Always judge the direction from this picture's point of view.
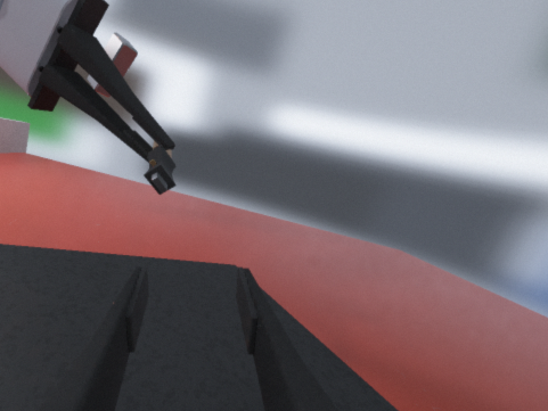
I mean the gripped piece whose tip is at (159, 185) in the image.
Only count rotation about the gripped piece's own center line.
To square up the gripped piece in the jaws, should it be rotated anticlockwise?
Yes
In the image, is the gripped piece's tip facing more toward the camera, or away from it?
Toward
